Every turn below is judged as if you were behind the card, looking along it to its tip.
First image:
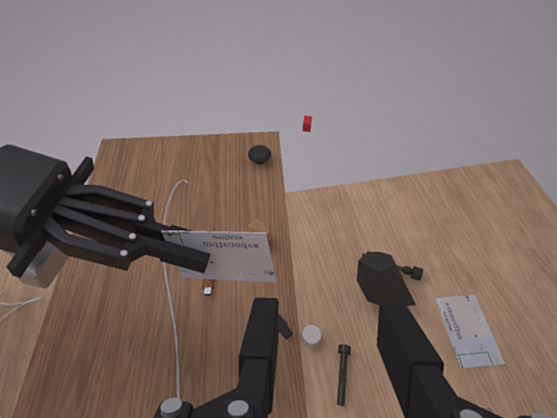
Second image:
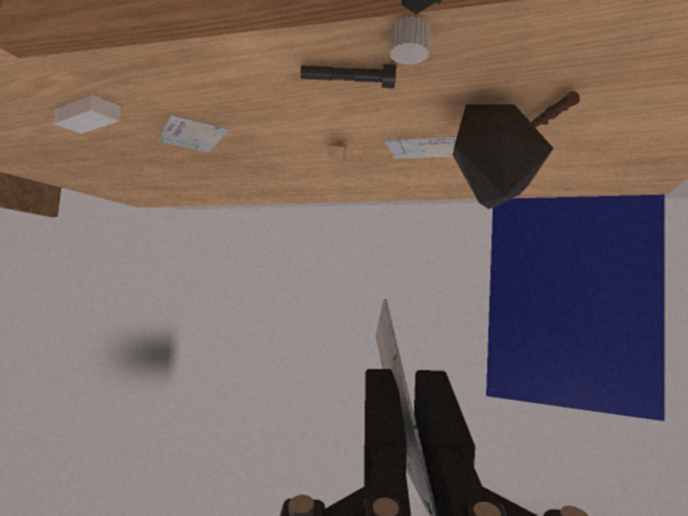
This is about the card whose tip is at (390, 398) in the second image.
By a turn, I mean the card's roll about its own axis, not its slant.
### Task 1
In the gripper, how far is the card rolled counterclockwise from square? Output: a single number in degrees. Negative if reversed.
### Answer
+13.0
